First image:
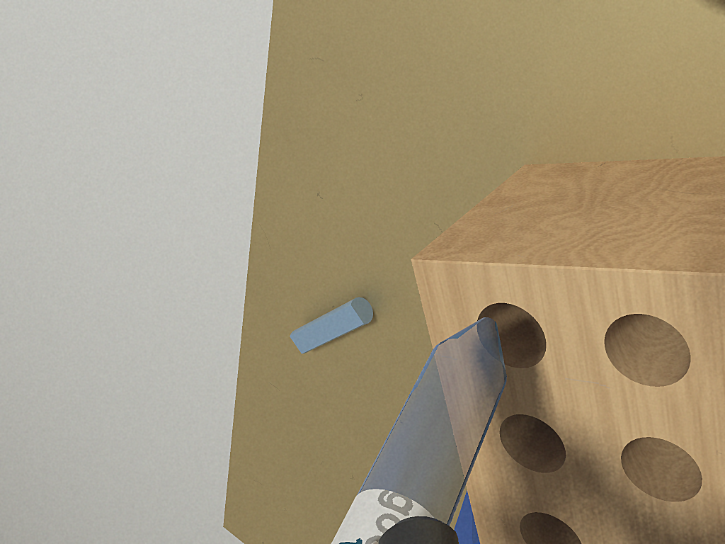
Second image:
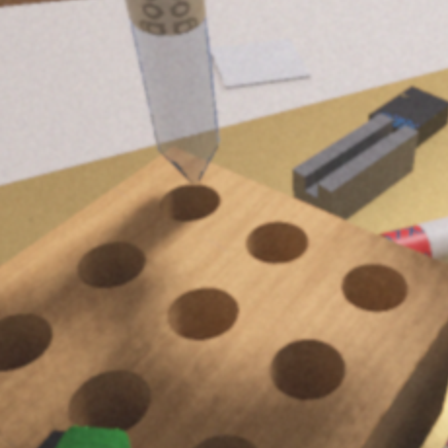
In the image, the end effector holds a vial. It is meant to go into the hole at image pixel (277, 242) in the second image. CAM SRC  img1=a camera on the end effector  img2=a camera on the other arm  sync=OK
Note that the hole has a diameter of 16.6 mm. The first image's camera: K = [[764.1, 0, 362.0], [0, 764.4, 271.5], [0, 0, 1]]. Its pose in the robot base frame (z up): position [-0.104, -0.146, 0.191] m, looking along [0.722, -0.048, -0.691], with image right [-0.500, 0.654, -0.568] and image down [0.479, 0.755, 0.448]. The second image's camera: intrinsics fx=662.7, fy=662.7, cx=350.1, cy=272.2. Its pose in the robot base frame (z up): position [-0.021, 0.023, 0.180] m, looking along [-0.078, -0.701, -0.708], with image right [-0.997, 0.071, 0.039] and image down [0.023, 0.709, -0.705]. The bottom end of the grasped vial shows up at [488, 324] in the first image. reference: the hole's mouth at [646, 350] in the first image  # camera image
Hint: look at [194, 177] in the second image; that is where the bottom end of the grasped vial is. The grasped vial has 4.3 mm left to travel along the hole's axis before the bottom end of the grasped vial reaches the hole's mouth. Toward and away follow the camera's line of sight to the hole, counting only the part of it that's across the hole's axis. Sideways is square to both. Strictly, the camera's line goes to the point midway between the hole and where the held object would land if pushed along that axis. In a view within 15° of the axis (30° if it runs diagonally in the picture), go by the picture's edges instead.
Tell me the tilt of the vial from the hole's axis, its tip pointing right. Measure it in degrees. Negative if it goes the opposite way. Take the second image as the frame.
-1
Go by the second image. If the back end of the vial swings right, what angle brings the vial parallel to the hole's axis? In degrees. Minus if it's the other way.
-1
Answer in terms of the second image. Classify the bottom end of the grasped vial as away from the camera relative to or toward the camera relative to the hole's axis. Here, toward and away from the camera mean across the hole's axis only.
Away
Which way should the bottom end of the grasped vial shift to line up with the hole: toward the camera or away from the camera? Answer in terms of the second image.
Toward
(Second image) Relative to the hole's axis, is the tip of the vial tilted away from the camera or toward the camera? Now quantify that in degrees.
12 degrees away
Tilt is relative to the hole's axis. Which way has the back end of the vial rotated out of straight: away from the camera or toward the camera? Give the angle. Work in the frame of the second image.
Toward the camera, 12°
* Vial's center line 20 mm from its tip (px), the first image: [459, 387]
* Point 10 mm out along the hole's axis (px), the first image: [629, 378]
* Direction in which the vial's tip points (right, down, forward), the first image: [0.40, -0.57, 0.71]
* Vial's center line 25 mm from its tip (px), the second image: [183, 110]
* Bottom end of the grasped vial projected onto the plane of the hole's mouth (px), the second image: [196, 189]
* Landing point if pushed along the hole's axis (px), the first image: [497, 315]
